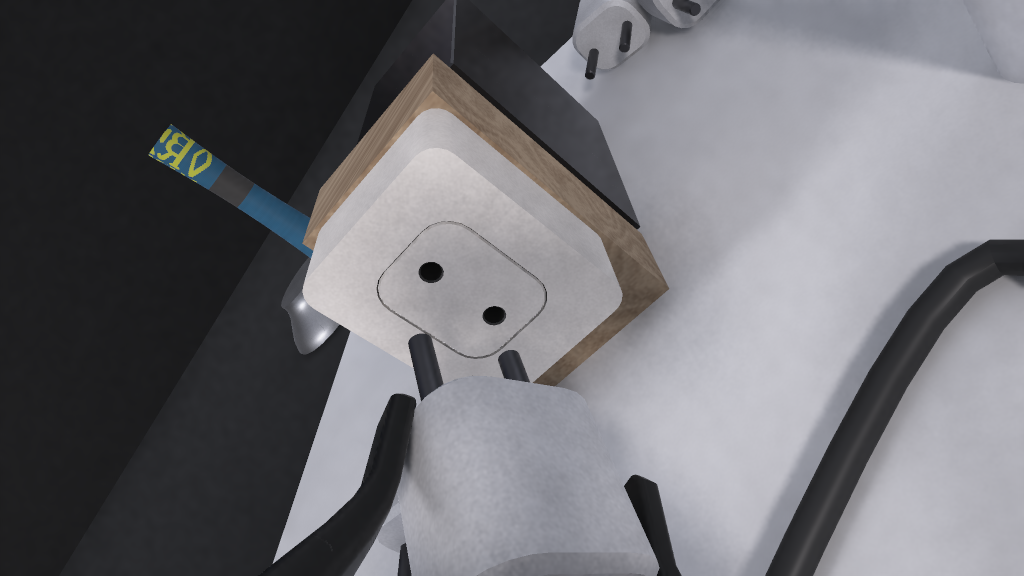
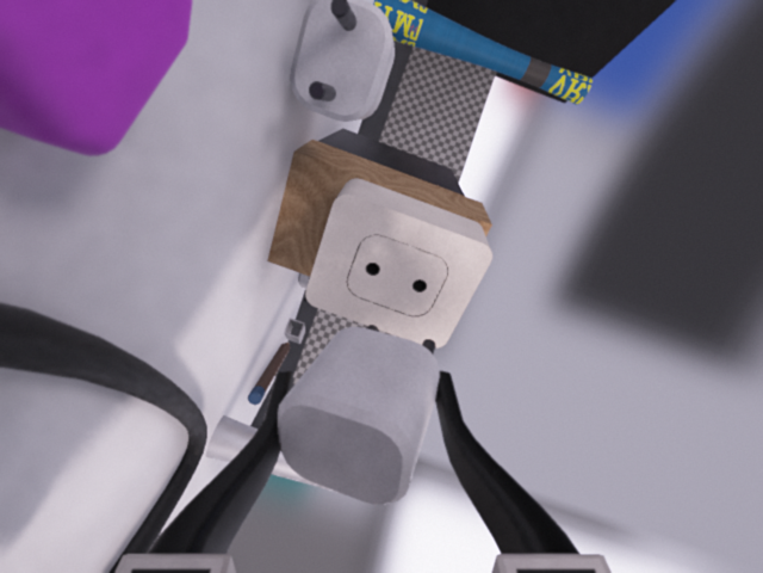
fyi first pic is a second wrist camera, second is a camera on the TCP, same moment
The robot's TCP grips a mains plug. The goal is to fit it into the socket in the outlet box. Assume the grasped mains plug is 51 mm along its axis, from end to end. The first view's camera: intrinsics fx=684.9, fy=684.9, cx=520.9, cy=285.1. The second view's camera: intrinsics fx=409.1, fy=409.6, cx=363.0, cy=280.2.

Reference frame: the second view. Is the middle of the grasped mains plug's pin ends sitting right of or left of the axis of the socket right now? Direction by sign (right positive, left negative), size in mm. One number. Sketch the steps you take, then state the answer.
Tip at (400, 336), socket at (396, 277)
Gap along the axis ≈ 28.8 mm
Pushed straight in, it lands at (404, 293)
Its miss has a component of 9.3 px right
Scale that way ≈ 2.62 px/mm
Offset = 9.3 / 2.62 = 3.5 mm
Answer: +3.5

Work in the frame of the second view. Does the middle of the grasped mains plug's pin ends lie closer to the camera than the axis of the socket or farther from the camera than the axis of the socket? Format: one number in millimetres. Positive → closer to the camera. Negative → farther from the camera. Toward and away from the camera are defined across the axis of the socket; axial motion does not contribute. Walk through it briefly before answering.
The second view: tip at (400, 336), socket at (396, 277)
The first view: tip at (465, 348), socket at (463, 294)
Let g be the gap along the axis, d the offset away from the second view's camera, and s the offset to the right in the second view
s ≈ 3.6 mm
In the second view it looks 18.8 mm out along the axis: 0.45 g + 0.89 d - 0.02 s = 18.8
In the first view it looks 10.1 mm out along the axis: 0.56 g - 0.74 d - 0.38 s = 10.1
Solving: g = 29.1 mm, d = 6.5 mm
Answer: -6.5

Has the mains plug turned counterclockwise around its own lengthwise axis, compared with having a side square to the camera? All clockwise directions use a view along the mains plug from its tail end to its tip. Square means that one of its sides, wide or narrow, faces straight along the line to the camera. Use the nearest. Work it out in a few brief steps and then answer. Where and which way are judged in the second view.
Across its tip, its midline runs from (367, 328) to (436, 345)
Square to the camera, that would run from (369, 319) to (432, 354)
So it's rolled about 17° counterclockwise
Answer: Yes

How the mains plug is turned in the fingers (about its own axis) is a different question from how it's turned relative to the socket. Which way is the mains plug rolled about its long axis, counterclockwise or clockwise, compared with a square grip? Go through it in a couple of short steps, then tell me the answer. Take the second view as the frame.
Across its tip, its midline runs from (367, 328) to (436, 345)
Square in the fingers, that would run from (367, 330) to (436, 343)
So it's rolled about 4° clockwise
Answer: Clockwise

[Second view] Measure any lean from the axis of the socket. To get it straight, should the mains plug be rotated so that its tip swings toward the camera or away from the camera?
Toward the camera

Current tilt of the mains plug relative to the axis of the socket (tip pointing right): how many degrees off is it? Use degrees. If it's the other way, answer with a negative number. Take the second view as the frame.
+13

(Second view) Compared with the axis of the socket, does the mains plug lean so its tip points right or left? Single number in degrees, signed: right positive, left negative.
+13

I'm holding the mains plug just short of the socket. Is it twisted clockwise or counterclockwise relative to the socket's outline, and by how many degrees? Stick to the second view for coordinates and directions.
Counterclockwise, 15 degrees.

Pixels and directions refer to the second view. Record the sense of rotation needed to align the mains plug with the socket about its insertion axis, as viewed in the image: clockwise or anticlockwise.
clockwise

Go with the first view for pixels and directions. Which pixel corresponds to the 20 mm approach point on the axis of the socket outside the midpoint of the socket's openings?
(466, 349)

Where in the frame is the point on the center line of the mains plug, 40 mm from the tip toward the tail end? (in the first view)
(525, 541)

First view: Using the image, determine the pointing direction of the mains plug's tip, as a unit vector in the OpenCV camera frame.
[-0.28, -0.64, 0.71]

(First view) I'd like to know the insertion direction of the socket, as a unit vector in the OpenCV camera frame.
[-0.10, -0.55, 0.83]

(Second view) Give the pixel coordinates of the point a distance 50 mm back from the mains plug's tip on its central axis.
(340, 450)

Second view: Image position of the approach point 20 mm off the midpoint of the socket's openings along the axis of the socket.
(393, 304)

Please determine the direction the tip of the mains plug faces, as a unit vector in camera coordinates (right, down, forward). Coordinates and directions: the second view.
[0.34, -0.38, 0.86]

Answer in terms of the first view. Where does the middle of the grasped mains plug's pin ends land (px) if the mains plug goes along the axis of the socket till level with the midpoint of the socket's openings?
(461, 267)
